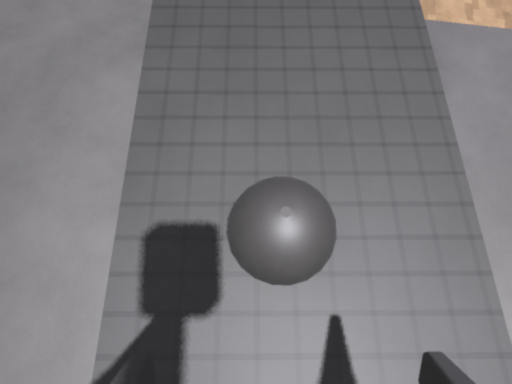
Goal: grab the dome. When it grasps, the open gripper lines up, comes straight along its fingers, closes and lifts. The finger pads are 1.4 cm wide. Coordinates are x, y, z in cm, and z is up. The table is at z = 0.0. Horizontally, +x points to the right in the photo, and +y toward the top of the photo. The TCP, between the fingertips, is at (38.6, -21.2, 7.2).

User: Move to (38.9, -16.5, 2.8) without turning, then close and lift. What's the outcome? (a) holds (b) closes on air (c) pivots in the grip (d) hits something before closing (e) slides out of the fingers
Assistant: b
